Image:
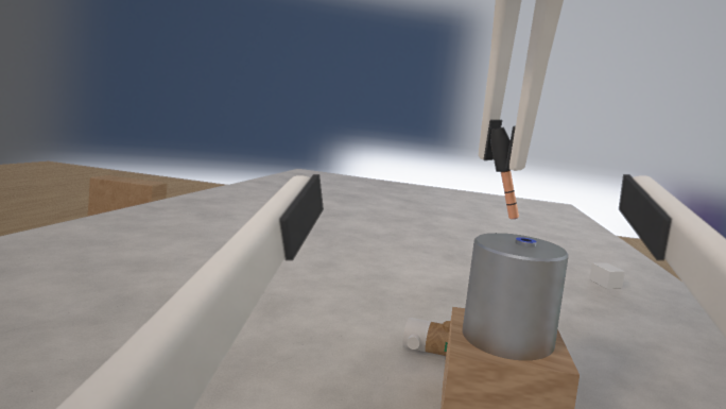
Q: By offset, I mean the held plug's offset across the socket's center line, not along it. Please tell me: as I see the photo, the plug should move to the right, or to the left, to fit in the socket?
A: To the right

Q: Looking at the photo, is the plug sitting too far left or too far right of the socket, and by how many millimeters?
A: Too far left, 8.8 mm

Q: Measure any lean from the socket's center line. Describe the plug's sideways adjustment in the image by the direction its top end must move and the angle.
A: Right, 18°

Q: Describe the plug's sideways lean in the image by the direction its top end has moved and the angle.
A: Left, 18°

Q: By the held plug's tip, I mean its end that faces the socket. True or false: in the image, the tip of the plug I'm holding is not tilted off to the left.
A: True

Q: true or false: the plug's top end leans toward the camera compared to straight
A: true
